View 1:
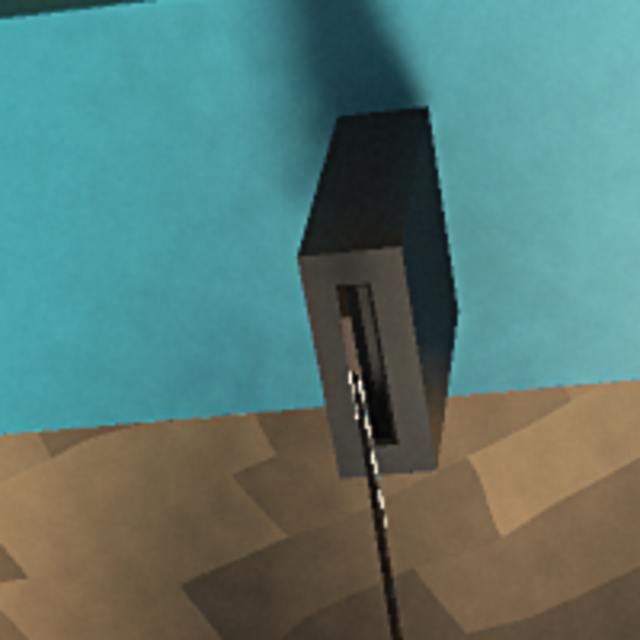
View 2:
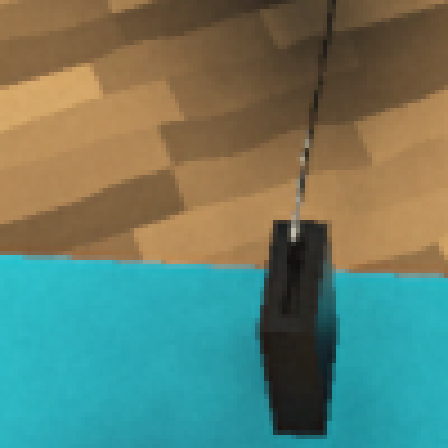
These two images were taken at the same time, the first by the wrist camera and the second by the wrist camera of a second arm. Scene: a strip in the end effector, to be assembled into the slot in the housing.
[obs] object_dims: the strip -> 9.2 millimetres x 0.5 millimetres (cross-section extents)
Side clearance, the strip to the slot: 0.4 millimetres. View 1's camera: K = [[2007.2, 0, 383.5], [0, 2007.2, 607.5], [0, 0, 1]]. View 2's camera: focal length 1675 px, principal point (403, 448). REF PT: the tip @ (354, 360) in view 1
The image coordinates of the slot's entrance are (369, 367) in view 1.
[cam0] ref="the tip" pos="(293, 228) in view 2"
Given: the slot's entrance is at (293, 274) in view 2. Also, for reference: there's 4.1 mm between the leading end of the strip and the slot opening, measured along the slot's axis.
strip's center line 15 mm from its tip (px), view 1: (376, 502)
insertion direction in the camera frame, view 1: [0.09, -0.59, 0.80]
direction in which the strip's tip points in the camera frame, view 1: [-0.08, -0.56, 0.82]
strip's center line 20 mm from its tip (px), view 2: (316, 94)
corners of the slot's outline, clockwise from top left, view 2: (293, 236), (304, 237), (294, 313), (282, 312)
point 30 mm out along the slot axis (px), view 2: (268, 66)
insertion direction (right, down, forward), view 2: [0.02, 0.53, 0.85]
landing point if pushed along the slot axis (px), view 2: (296, 253)
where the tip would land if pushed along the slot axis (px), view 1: (361, 324)
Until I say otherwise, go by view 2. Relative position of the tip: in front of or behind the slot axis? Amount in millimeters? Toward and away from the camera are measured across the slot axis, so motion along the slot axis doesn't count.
2.7 mm behind
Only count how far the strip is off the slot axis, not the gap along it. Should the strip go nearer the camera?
Yes
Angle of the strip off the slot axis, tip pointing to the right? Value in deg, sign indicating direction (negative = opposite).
-10
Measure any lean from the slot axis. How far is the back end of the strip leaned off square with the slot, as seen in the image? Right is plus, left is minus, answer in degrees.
10°
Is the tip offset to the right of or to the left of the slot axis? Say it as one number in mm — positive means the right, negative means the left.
0.6
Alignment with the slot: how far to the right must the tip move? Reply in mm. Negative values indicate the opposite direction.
-0.6
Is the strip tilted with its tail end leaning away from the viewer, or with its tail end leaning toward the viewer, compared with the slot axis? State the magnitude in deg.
2° toward
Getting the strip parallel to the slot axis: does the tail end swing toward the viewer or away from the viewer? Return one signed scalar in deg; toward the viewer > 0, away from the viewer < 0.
-2
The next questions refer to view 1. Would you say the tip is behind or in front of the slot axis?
in front
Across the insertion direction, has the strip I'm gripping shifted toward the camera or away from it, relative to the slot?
It has shifted toward the camera.
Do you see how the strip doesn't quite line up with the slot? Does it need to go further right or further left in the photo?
It needs to go further right.
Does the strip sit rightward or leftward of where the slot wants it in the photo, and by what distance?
Leftward, 0.9 mm
